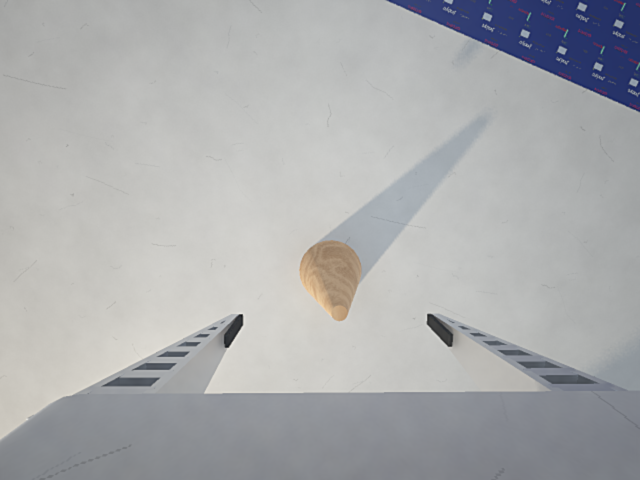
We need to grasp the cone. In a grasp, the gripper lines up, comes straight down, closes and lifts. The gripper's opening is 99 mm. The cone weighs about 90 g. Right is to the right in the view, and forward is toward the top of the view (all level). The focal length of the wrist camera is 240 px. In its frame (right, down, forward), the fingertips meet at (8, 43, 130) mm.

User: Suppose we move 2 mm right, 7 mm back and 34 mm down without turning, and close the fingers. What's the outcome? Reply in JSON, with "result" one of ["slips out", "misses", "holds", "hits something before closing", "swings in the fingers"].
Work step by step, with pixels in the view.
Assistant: Open fingertips: (261, 306) and (405, 305)
Their height above the table: 96 mm
Way in: clear.
The fingers overlap it by 10 mm from their tips.
Width at the pads: 15 mm
Once gripped, the pads press on it about 15° from head-on.
Weight: about 90 g
Center of mass: (332, 279), 1 mm horizontally from the middle of where it's gripped
The pads can hold that.
Answer: {"result": "holds"}

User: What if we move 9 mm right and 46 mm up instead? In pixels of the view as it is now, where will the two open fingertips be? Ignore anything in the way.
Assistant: (228, 378) and (508, 377)

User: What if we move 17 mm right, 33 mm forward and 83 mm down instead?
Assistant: (290, 239) and (404, 239)
